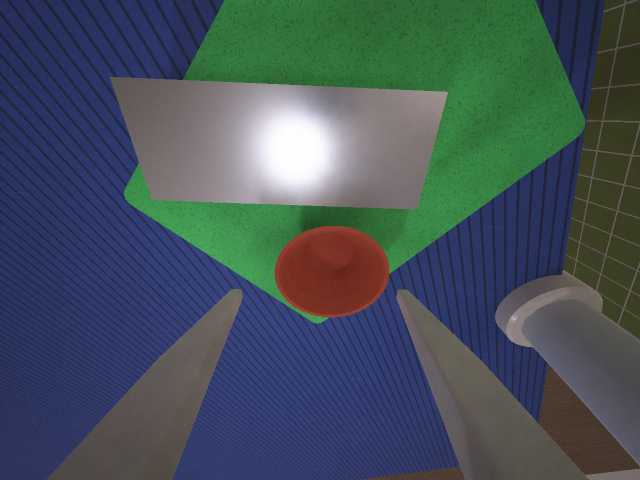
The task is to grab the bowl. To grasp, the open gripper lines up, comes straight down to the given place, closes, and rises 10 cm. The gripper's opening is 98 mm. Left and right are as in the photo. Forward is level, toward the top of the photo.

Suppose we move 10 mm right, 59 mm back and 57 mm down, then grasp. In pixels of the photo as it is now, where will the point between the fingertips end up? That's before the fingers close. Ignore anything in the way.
(330, 298)

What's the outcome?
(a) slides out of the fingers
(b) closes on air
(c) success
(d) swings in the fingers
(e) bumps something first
a
